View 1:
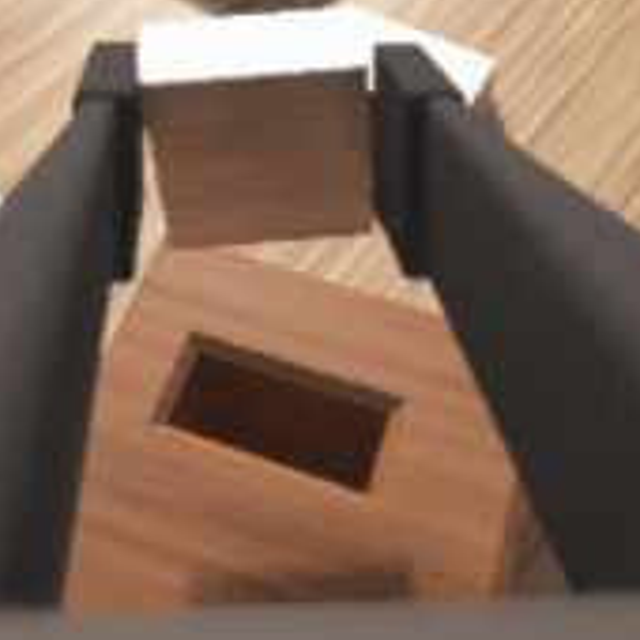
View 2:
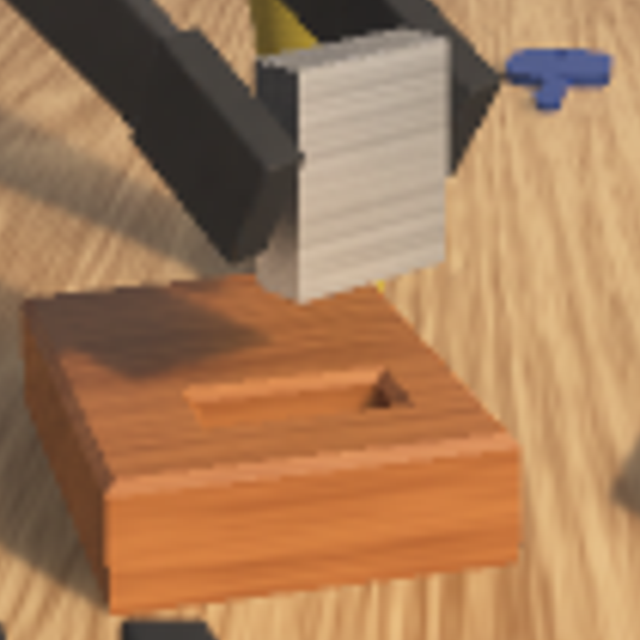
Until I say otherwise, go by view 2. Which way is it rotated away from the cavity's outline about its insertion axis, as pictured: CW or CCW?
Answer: CCW

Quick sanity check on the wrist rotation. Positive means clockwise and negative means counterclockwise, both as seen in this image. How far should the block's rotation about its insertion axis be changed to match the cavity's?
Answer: 23°

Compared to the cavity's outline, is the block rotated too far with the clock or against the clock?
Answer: against

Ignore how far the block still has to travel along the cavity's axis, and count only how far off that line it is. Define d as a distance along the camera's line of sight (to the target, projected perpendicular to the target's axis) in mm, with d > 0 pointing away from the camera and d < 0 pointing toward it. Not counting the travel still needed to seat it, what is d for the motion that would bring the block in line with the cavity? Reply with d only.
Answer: 11

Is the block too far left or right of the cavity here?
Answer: right

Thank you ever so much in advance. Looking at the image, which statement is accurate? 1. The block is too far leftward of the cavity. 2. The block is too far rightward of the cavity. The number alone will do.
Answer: 2

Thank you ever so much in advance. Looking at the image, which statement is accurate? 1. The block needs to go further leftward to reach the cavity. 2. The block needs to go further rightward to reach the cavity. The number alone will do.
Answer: 1
